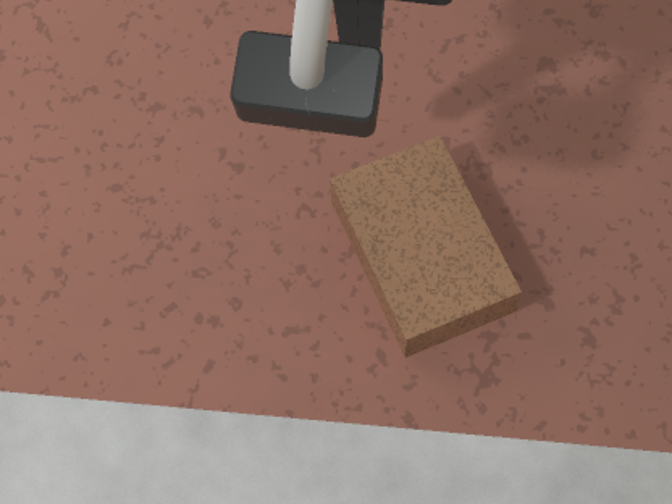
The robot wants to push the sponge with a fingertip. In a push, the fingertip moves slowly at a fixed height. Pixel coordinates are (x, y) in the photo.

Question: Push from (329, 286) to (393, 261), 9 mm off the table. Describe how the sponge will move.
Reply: It slides along with almost no turn.
